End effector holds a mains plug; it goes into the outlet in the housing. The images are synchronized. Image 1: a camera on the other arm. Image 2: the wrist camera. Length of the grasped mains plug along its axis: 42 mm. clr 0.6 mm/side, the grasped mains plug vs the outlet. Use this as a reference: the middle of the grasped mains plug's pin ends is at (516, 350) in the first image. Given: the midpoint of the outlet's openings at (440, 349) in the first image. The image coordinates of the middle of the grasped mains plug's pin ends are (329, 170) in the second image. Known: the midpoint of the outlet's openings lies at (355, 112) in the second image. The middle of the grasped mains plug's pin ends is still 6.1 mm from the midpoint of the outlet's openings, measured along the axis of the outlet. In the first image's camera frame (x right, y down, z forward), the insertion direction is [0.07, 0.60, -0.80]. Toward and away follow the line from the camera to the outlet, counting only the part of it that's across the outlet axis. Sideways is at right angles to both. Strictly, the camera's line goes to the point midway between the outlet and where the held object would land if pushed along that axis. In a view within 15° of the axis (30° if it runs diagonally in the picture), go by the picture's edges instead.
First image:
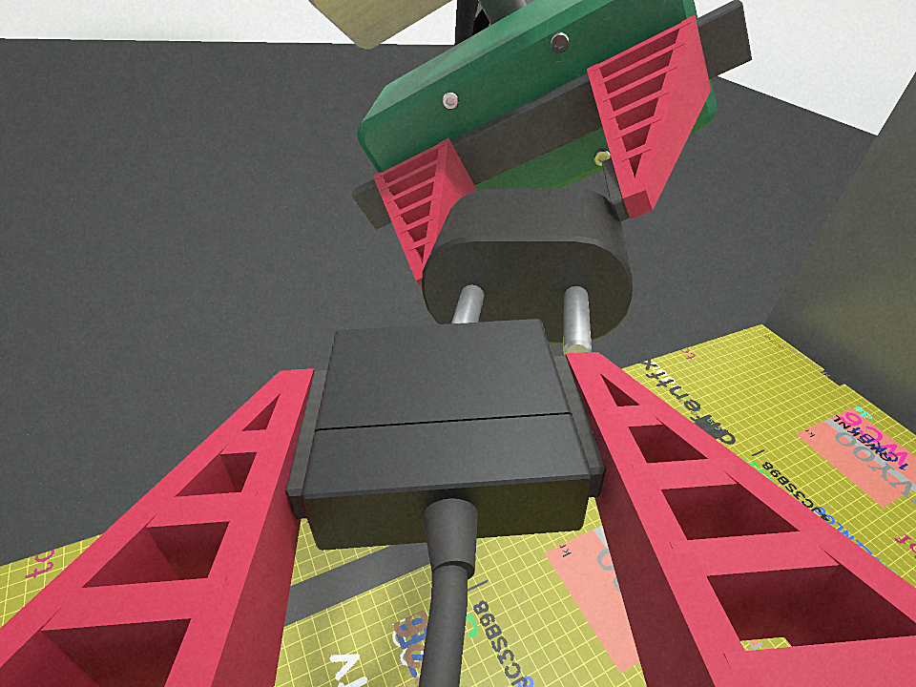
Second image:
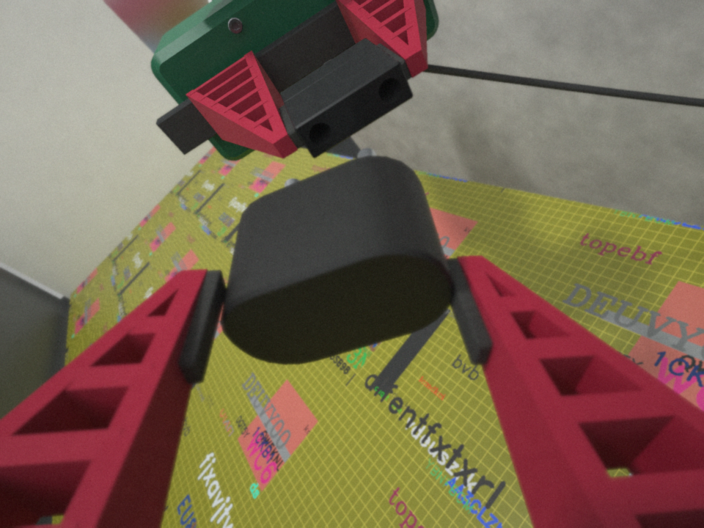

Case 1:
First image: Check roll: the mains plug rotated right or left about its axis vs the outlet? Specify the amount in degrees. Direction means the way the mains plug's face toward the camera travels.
3° left
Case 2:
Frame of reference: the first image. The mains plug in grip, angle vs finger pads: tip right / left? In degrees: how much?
0°
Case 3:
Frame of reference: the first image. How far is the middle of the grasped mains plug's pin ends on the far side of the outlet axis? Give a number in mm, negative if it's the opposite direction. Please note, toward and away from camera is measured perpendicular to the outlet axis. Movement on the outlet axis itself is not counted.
+7.3
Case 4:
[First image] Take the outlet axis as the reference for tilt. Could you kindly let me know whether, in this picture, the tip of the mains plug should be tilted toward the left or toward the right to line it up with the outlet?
The tip should be tilted toward the right.
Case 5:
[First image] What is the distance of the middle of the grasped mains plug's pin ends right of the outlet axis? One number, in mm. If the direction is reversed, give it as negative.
+11.2
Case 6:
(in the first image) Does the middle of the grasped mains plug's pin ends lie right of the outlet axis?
yes
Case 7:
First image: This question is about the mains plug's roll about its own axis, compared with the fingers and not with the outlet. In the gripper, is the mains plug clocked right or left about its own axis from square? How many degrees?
23° right
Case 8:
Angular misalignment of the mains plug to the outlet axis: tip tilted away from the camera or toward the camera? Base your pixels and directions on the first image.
toward
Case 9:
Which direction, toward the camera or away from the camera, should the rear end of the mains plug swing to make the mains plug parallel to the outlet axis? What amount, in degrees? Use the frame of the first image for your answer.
3° toward
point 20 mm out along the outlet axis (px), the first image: (436, 277)
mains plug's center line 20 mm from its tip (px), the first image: (524, 287)
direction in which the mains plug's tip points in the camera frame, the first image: [-0.15, 0.58, -0.80]
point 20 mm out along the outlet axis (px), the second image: (381, 146)
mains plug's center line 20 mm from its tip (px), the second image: (332, 226)
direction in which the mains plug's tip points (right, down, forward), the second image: [-0.08, -0.72, 0.69]
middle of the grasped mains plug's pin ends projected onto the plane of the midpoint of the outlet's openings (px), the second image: (324, 159)
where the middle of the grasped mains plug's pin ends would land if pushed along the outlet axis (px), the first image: (522, 375)
